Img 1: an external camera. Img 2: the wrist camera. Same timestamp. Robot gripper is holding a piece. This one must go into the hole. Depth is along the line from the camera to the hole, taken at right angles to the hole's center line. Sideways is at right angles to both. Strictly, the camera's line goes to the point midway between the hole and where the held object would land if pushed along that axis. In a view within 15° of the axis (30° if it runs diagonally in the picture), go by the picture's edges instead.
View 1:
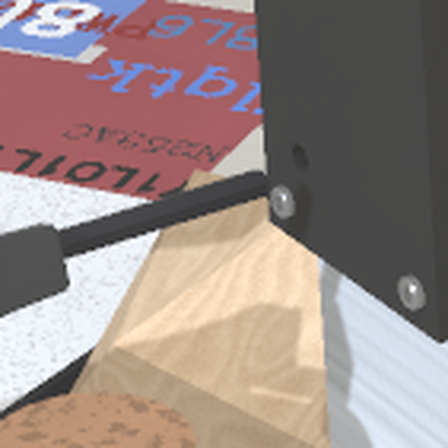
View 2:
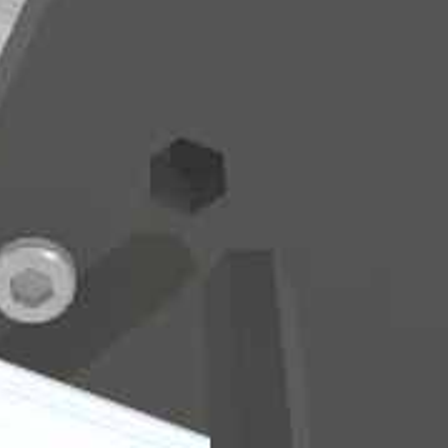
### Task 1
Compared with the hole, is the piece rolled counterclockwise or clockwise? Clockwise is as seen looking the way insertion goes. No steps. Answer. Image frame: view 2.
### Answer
counterclockwise

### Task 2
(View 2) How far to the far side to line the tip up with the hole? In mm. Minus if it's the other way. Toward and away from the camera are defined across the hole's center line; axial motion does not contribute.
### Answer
-1.5

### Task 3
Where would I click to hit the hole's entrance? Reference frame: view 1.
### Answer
[300, 158]

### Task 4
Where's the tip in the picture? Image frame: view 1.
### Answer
[262, 182]

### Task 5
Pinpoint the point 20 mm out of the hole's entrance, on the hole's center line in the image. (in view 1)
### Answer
[181, 195]

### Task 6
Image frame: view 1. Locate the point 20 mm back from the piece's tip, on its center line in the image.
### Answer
[141, 219]

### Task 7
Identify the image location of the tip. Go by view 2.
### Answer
[247, 281]

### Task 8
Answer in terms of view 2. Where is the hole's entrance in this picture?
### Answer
[185, 177]

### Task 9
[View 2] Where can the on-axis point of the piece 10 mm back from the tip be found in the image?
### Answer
[256, 394]

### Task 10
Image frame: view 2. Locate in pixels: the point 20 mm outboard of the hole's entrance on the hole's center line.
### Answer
[193, 388]

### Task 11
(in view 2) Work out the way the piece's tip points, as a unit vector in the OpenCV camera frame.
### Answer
[-0.03, -0.34, 0.94]

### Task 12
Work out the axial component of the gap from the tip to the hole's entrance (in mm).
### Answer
8.4

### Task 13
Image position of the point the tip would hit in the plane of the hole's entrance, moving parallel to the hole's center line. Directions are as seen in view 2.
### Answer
[241, 199]

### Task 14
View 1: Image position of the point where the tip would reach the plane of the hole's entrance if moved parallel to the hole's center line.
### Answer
[312, 166]

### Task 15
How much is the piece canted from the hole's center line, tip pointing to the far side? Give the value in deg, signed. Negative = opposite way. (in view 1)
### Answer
0
